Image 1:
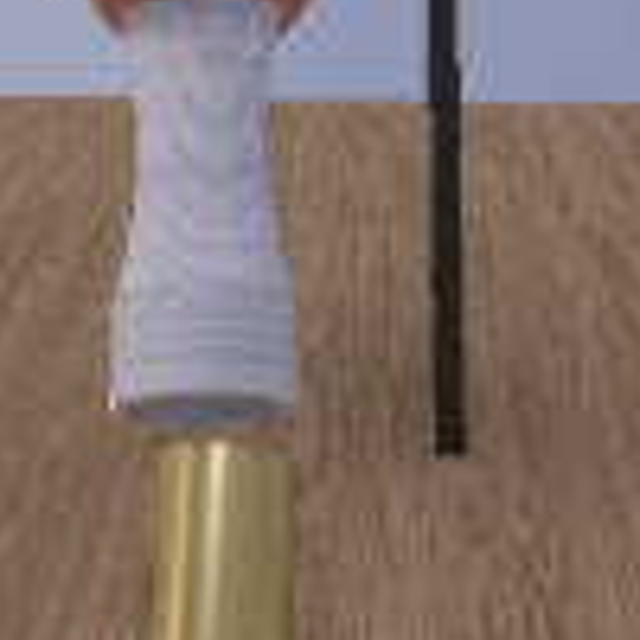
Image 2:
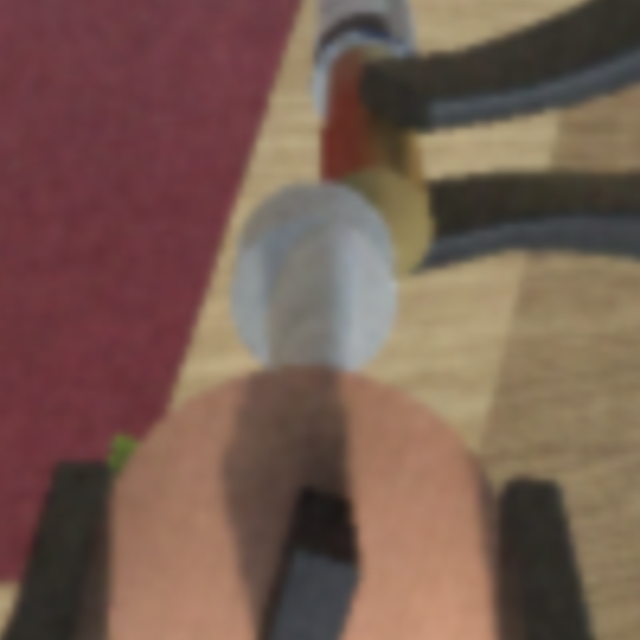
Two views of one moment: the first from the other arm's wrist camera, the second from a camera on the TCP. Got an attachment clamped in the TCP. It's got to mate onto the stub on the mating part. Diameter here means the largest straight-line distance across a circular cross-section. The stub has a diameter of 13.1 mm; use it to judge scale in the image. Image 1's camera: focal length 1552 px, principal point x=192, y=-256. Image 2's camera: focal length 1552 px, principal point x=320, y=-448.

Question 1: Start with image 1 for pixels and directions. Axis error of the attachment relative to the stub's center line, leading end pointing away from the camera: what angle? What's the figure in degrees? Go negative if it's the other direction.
+0.8

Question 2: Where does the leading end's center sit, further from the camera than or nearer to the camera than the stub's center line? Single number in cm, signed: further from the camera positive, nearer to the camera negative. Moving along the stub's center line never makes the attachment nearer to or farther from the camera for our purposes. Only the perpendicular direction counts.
+0.65

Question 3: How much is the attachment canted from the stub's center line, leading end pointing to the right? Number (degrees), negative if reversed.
+5.0
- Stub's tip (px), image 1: x=224, y=461
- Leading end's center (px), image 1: x=204, y=412
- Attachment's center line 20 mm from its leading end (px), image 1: x=202, y=198
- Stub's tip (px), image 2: x=374, y=227
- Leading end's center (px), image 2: x=314, y=257
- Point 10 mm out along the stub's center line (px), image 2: x=375, y=262
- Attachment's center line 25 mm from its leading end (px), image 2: x=310, y=386
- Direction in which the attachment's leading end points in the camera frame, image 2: [0.01, -0.04, 1.00]
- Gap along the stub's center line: 0.52 cm
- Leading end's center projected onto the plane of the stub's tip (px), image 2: x=315, y=238
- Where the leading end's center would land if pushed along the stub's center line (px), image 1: x=200, y=473

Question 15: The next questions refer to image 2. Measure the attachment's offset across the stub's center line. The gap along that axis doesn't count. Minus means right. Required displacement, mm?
-6.7 mm

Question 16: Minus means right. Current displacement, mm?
6.7 mm
